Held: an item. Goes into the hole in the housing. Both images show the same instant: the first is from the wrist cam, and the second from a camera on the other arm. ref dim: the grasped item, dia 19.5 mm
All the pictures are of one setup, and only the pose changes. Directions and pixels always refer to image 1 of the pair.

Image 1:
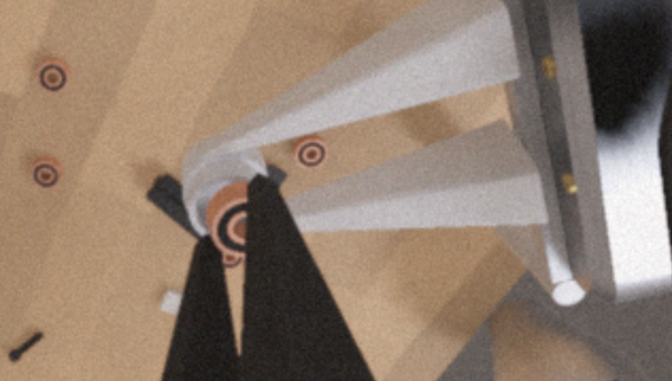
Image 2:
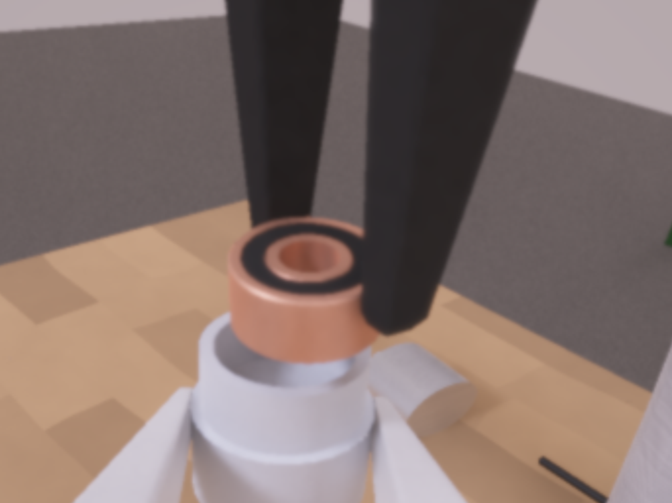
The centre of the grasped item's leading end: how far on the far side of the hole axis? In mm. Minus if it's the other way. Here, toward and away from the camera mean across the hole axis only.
-3
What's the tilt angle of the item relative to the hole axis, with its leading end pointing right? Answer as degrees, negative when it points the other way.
-6
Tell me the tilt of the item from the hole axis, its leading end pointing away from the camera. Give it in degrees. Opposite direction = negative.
0
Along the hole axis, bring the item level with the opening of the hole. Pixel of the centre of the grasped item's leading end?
(237, 199)
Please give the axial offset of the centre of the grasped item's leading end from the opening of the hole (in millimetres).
7 mm

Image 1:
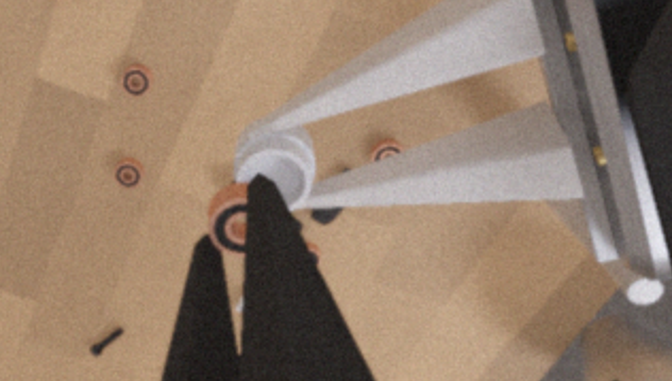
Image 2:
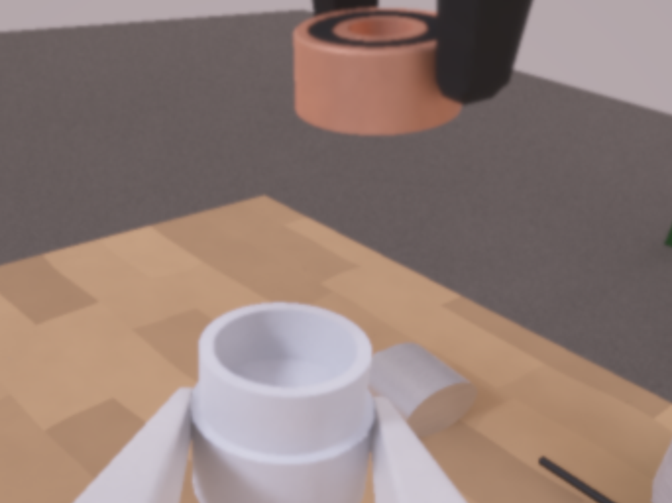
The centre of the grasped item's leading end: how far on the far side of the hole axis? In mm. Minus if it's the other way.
-7
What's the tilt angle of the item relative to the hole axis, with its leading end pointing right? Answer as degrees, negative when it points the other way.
-5
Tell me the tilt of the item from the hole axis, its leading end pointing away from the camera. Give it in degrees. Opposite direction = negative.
-3
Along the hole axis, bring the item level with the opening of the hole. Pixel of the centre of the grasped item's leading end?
(245, 164)
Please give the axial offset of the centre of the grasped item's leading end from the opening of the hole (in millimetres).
31 mm

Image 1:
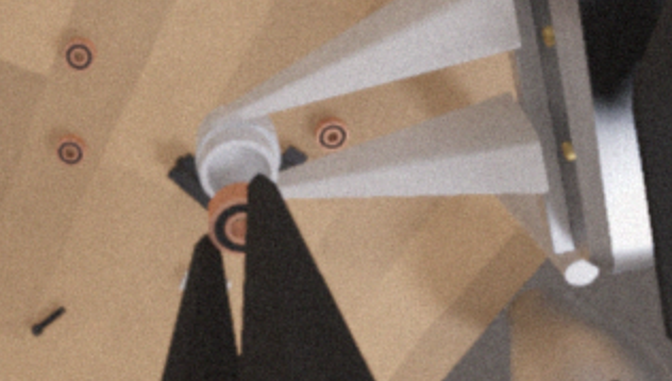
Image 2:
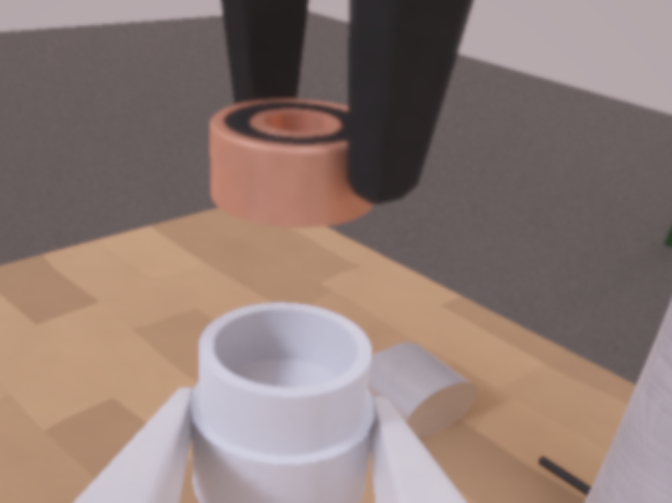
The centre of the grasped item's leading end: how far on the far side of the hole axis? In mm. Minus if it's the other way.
0
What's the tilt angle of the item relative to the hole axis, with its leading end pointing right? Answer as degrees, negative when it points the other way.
0
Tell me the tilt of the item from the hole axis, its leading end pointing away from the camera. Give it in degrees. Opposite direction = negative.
0
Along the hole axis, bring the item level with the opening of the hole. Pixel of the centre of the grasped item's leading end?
(239, 174)
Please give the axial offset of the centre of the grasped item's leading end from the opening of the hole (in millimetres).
21 mm

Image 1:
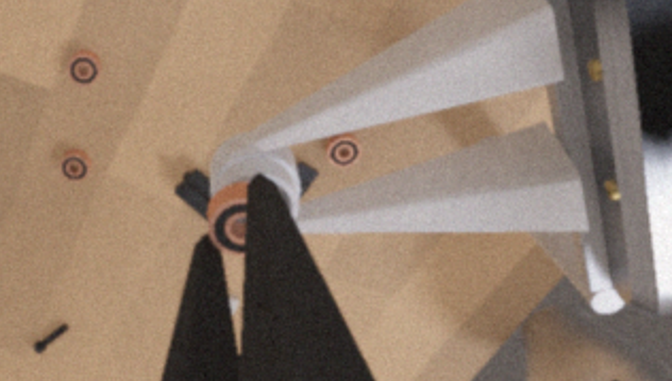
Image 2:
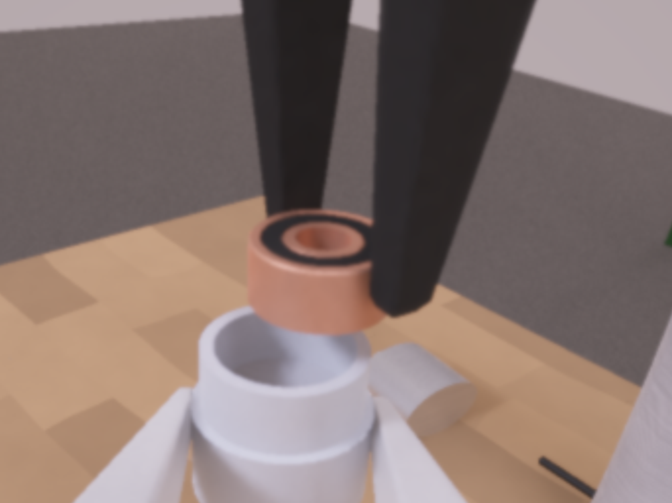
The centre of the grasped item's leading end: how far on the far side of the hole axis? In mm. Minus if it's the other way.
-3
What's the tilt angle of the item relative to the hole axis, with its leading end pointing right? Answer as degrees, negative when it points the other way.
0
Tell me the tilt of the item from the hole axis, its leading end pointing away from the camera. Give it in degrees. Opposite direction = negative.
0
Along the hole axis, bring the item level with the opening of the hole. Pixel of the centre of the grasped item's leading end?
(241, 201)
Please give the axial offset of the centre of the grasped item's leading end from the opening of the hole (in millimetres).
6 mm

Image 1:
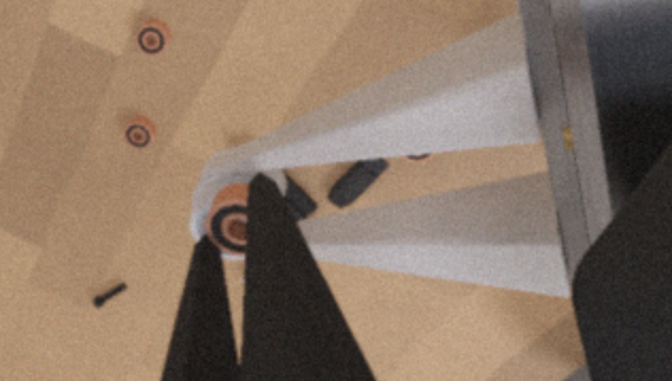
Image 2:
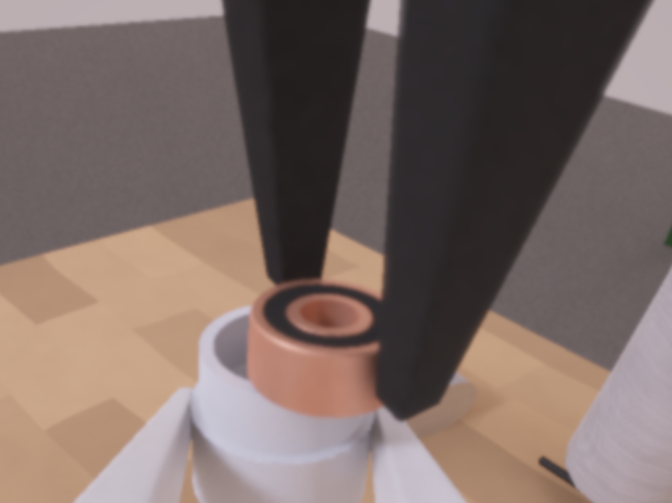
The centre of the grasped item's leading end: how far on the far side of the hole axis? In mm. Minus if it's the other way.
-8
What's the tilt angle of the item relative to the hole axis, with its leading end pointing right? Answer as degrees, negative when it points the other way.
2
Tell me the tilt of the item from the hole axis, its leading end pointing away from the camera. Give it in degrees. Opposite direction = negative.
0
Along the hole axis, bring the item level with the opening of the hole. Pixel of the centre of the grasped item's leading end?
(246, 210)
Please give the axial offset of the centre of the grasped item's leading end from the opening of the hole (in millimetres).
1 mm
